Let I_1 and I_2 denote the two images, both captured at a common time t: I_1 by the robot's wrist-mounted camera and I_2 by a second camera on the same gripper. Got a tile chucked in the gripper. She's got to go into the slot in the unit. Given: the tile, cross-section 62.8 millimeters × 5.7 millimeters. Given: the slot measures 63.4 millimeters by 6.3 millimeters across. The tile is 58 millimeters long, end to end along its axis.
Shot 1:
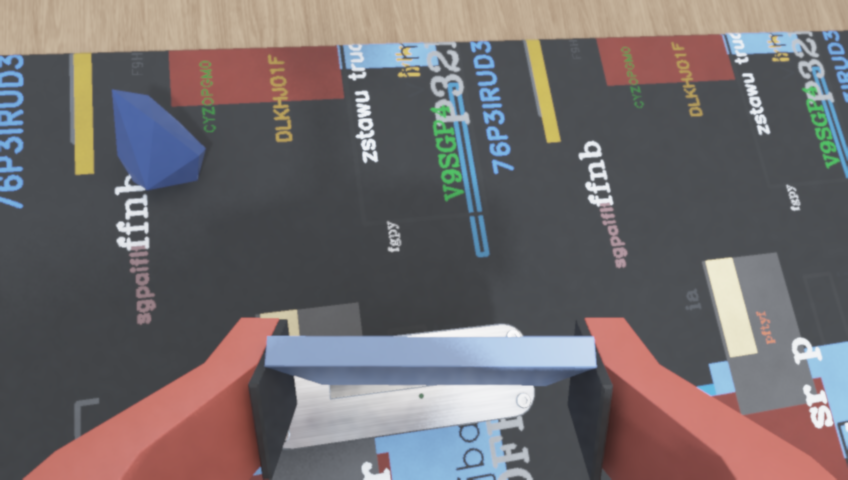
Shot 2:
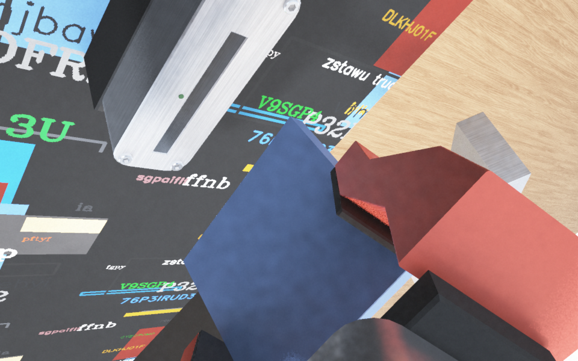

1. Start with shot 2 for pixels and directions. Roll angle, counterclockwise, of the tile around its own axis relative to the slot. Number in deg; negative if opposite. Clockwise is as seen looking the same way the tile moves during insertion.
-8

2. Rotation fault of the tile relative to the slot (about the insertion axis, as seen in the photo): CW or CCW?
CW

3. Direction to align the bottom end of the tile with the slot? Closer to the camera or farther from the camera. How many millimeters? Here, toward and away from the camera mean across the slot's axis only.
4 mm farther

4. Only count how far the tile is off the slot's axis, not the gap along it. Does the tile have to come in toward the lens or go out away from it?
out

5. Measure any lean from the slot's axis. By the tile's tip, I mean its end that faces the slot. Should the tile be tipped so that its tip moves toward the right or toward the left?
Its tip should move toward the right.

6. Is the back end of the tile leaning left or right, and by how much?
Right, 11°

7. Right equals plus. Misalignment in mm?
3 mm

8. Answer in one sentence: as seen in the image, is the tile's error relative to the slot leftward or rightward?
Its error is rightward.

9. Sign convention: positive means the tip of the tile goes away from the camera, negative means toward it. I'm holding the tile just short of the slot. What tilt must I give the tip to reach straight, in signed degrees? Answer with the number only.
-6

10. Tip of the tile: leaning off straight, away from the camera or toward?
Away
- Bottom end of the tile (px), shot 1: [433, 375]
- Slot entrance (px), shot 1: [419, 377]
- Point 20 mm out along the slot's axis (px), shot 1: [429, 375]
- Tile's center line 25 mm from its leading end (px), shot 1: [431, 366]
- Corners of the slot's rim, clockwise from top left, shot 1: [329, 379], [501, 358], [504, 375], [331, 398]
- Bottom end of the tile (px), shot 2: [239, 194]
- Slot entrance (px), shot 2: [196, 99]
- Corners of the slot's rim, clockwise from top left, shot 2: [231, 32], [246, 38], [167, 154], [153, 152]
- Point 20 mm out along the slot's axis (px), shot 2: [209, 138]
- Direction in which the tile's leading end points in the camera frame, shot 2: [-0.50, -0.65, 0.57]
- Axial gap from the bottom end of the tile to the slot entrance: 48 mm
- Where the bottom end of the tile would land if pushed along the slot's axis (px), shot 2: [200, 91]
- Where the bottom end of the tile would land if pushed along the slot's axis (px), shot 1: [406, 380]
